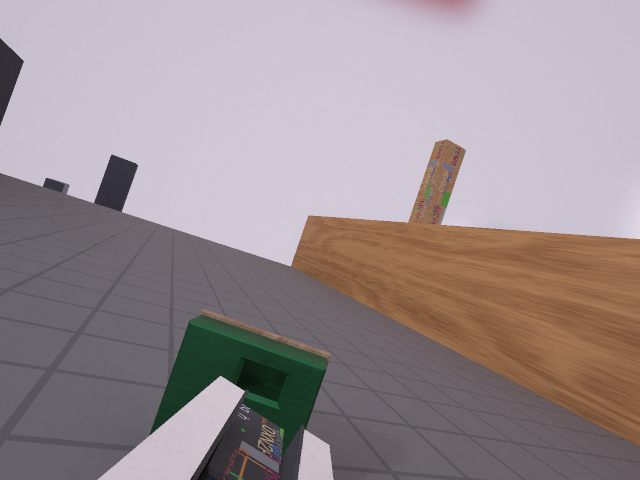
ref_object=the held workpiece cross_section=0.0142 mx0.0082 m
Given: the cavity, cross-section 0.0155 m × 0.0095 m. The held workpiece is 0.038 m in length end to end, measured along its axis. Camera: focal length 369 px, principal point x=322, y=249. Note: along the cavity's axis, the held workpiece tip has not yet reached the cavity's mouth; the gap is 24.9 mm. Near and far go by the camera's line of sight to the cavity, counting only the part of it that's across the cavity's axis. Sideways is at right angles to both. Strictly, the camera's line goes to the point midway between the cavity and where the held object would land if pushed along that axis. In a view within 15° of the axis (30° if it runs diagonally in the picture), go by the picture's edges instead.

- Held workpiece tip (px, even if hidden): x=254, y=428
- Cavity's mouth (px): x=260, y=383
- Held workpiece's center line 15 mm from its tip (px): x=246, y=452
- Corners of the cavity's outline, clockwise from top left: x=243, y=362, x=285, y=377, x=276, y=403, x=234, y=388
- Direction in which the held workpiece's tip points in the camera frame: [-0.07, 0.11, 0.99]
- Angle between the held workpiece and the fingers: 7 degrees
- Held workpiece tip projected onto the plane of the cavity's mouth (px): x=268, y=395

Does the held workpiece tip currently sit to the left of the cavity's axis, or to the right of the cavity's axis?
Right

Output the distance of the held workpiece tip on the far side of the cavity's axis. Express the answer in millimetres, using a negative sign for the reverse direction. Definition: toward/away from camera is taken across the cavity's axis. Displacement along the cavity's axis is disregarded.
+2.4

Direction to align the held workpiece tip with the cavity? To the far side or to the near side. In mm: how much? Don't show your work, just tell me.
2.4 mm to the near side

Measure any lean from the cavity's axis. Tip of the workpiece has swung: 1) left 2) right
1

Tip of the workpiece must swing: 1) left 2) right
2

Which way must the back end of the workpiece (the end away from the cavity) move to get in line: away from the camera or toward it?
Away from the camera

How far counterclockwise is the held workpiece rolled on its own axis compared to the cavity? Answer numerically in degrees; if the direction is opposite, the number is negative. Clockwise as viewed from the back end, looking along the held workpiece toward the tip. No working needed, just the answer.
-13

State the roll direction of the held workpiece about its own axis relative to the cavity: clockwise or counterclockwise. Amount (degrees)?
13 degrees clockwise
